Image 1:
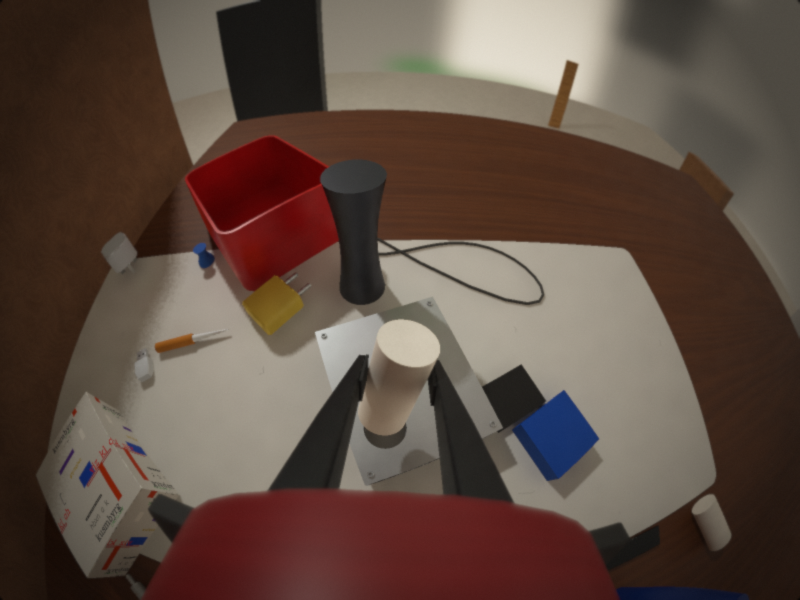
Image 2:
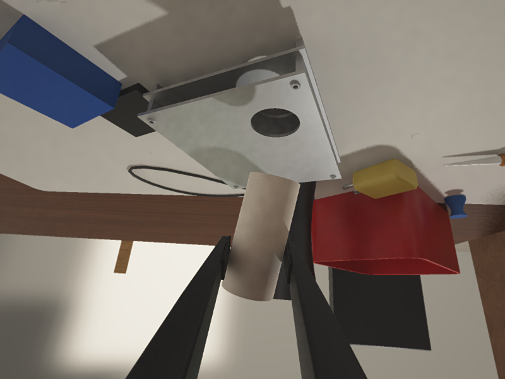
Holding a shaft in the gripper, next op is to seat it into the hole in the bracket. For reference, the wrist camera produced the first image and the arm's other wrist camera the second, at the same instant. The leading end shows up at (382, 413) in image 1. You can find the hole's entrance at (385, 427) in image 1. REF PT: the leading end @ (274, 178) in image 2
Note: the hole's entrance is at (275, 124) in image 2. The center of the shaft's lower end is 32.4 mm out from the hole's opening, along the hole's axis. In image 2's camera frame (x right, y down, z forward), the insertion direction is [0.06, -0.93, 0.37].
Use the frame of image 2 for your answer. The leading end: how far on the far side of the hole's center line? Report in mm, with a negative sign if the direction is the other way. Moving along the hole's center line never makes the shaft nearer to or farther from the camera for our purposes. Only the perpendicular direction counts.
+0.8
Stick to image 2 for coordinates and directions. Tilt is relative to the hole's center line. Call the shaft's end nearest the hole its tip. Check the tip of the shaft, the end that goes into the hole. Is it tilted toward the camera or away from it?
Toward the camera
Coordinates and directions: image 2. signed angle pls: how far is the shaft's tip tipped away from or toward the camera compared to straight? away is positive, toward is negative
-16°
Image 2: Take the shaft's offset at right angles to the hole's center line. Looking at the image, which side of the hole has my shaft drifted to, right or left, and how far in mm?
Right, 1.3 mm
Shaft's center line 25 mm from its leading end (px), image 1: (392, 387)
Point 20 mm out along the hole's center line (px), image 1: (384, 420)
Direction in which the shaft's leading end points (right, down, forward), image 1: [-0.23, 0.77, 0.59]
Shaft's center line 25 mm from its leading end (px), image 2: (263, 227)
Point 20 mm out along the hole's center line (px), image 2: (273, 156)
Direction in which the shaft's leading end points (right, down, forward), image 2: [0.24, -0.97, 0.08]
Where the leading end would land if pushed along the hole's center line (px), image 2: (277, 124)
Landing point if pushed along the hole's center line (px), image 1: (383, 426)
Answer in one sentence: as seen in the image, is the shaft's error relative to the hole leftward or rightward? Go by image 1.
Its error is leftward.
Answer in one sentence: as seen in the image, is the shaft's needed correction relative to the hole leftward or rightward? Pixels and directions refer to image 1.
Its needed correction is rightward.
